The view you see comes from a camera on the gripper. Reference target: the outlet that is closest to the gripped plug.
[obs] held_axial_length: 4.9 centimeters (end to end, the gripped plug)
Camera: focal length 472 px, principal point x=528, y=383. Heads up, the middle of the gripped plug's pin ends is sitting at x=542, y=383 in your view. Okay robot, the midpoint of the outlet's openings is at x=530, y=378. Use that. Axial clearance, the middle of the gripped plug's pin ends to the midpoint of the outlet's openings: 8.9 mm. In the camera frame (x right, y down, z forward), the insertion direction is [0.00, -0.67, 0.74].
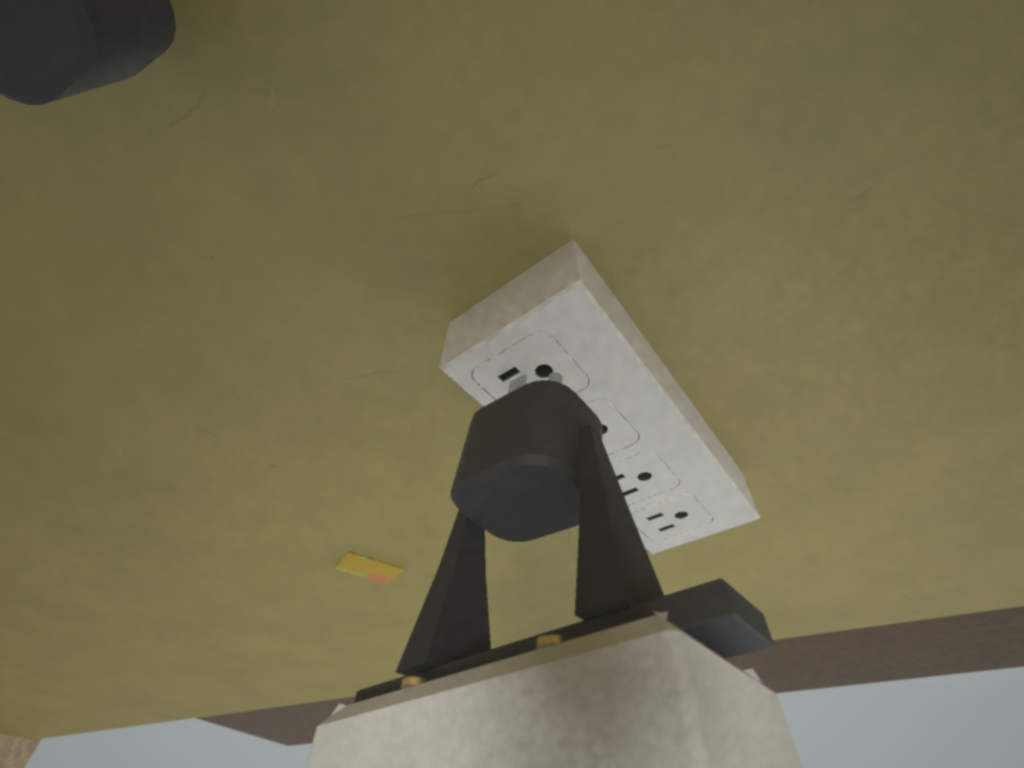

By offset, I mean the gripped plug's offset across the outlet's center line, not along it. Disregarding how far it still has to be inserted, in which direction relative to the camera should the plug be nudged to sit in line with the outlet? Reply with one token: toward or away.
away
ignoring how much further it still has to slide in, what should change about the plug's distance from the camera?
make it farther
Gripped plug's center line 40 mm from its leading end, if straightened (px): x=545, y=480
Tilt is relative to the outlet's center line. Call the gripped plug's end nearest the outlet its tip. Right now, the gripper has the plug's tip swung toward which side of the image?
Right
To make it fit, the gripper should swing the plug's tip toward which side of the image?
Left
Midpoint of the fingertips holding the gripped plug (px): x=528, y=460
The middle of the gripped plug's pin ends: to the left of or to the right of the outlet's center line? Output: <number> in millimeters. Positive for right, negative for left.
4
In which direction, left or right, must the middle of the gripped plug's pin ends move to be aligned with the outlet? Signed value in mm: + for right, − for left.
-4
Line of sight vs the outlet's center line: 42°
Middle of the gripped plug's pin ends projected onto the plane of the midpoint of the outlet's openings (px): x=541, y=367
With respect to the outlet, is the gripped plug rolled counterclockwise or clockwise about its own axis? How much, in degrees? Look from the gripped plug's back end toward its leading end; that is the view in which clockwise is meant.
Counterclockwise, 2°
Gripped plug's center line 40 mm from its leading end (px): x=528, y=478
